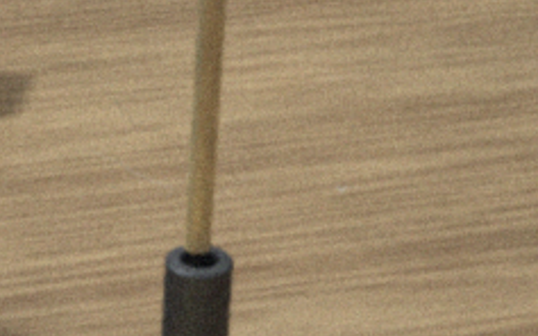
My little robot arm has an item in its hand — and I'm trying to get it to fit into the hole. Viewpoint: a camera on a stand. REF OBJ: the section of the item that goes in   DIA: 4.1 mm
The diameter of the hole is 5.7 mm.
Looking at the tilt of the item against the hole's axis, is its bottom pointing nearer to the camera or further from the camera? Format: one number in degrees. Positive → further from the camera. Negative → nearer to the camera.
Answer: 1
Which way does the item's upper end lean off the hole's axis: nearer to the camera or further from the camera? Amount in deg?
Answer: nearer, 1 degree
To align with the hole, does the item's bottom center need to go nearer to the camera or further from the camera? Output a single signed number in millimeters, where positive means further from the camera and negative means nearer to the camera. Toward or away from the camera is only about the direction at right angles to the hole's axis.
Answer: -1.7
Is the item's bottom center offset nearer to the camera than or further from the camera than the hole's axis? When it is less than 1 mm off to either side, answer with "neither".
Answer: further
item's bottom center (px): x=197, y=246
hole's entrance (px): x=199, y=258
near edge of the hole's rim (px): x=198, y=267
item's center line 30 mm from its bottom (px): x=208, y=69
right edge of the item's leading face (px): x=210, y=247
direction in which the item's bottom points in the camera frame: [-0.01, 0.84, 0.54]
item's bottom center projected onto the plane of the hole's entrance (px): x=196, y=253
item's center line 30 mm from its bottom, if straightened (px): x=207, y=67
